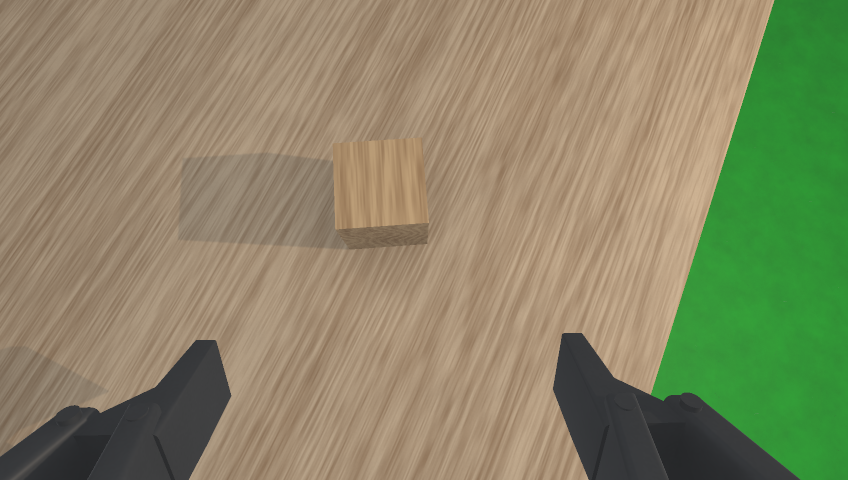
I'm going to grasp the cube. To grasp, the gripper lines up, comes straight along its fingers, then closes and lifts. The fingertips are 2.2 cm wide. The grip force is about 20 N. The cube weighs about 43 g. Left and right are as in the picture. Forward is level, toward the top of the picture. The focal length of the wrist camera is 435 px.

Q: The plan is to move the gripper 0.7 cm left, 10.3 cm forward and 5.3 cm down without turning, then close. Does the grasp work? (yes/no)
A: yes

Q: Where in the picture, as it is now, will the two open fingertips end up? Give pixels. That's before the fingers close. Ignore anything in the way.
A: (283, 134) and (492, 131)

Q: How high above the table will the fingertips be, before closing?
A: 4.1 cm

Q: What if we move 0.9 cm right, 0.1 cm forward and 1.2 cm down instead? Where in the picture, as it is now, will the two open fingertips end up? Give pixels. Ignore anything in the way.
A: (269, 364) and (573, 358)

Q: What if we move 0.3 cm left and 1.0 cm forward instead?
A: (219, 335) and (546, 328)

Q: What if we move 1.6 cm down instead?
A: (245, 366) and (542, 360)
